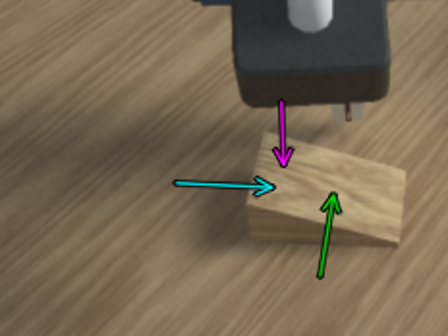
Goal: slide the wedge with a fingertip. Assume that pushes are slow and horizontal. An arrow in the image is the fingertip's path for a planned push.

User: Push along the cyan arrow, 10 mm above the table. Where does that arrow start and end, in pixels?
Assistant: From (176, 183) to (271, 187)

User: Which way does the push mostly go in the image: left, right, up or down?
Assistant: right

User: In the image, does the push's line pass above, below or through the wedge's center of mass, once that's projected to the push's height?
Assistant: Through it

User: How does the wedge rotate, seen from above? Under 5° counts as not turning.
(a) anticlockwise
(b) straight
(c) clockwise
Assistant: b
